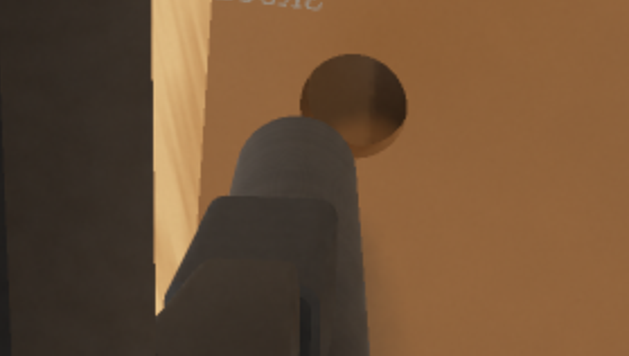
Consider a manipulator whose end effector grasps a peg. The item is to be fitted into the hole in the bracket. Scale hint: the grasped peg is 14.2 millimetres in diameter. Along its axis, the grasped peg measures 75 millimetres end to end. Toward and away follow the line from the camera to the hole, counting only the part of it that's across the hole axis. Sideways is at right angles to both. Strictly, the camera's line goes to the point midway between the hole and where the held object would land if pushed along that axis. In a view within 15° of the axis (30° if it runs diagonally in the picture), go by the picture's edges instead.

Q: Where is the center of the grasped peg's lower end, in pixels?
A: [296, 174]
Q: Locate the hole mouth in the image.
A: [353, 106]
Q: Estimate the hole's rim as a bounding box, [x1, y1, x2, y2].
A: [300, 53, 407, 158]
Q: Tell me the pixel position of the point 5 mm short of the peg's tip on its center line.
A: [295, 186]
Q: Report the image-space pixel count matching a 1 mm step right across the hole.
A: 7.0
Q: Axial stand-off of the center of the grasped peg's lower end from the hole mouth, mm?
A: 33.7 mm
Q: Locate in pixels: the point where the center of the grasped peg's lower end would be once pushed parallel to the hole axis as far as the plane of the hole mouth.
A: [334, 106]
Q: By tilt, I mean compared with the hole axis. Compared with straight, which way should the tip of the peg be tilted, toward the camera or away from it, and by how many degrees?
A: Toward the camera, 4°
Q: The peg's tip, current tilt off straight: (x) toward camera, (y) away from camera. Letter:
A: y
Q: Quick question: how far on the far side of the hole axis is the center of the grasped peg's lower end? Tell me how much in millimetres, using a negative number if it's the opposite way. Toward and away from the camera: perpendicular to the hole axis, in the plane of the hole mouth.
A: 1.3
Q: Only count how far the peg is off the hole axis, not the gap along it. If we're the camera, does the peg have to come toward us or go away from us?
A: toward us
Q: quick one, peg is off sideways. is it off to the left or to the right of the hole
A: to the left
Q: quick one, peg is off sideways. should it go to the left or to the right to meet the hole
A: to the right
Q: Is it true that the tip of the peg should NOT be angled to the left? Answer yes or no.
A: yes
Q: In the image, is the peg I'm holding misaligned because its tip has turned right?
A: No
